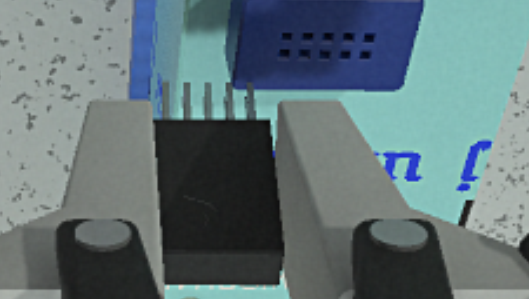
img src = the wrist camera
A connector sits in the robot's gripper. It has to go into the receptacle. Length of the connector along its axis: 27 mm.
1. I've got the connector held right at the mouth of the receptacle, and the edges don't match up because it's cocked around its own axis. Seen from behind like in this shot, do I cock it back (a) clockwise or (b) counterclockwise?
a
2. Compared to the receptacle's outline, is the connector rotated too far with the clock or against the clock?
against
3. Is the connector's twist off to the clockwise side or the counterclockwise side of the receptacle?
counterclockwise
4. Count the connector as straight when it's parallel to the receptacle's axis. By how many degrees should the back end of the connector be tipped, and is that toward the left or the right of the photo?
5.2°, toward the right.
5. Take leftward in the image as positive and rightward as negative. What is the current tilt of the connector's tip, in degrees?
-5.2°
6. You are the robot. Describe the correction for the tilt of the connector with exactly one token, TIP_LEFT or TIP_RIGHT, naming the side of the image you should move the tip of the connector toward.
TIP_LEFT
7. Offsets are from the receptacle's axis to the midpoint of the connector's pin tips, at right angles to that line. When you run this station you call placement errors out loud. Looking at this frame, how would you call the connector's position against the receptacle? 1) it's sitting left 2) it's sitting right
1
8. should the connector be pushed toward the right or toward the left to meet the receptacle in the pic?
toward the right
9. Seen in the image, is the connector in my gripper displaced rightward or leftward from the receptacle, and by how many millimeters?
Leftward, 15.3 mm
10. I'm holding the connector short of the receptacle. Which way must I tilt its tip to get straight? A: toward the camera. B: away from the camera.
B
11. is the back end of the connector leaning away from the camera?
yes
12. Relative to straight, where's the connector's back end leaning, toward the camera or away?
It's leaning away from the camera.
